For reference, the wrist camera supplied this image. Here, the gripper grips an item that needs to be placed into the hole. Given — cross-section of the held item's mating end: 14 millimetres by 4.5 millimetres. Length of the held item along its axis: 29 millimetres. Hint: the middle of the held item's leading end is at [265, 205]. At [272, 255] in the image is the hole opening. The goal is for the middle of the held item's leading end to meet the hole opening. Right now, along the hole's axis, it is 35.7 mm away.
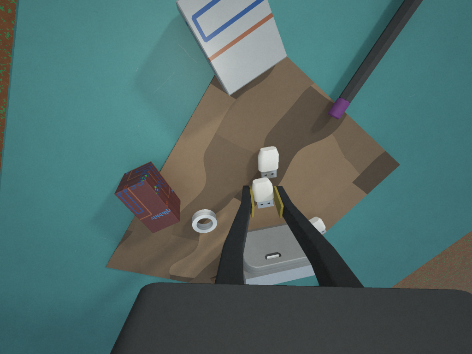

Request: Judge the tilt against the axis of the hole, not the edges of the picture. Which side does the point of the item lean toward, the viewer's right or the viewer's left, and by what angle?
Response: The viewer's right, 10°

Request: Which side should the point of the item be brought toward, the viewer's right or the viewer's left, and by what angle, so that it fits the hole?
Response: The viewer's left, 10°

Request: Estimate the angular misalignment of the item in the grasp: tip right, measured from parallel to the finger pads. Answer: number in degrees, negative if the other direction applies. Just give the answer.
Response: 14

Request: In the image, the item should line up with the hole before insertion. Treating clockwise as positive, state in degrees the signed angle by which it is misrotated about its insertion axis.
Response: +11°

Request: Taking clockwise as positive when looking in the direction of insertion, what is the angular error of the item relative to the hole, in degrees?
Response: 11°

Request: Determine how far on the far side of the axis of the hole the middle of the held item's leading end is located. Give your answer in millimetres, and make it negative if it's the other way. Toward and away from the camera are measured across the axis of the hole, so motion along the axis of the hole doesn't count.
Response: 25.5

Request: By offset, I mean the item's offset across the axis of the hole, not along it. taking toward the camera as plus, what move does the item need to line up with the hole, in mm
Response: +25.5 mm
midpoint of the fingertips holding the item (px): [262, 191]
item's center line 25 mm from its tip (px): [261, 183]
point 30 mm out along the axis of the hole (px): [274, 232]
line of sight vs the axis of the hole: 36 degrees
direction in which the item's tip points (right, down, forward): [0.24, 0.81, 0.53]
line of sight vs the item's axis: 48 degrees
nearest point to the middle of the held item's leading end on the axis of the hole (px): [275, 227]
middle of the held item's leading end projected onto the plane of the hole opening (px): [264, 232]
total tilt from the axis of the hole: 11 degrees
